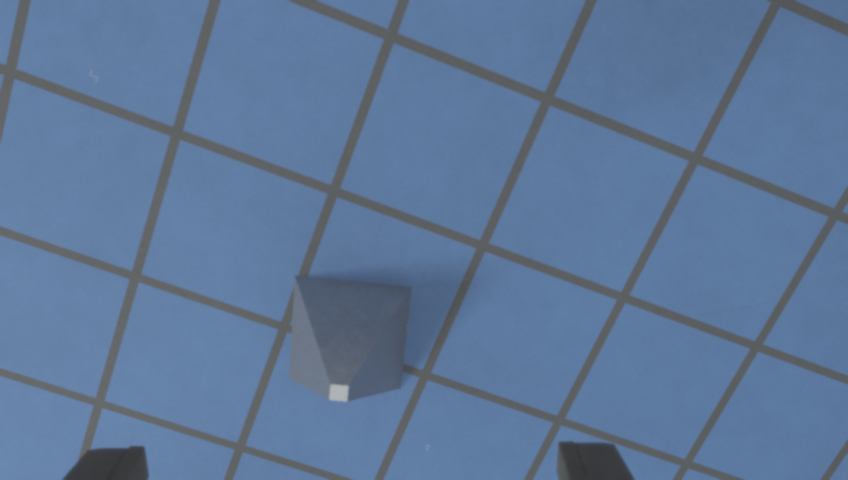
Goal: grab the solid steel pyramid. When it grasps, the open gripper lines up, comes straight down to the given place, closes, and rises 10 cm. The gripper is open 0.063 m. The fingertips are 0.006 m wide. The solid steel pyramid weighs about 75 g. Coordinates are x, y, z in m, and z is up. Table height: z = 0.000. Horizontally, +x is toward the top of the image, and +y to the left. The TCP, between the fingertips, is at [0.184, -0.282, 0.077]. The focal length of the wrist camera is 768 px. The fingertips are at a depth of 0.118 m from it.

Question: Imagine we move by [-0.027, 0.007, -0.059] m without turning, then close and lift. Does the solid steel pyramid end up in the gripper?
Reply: No

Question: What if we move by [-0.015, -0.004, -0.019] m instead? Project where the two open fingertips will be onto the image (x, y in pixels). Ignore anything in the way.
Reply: [211, 466] and [552, 462]
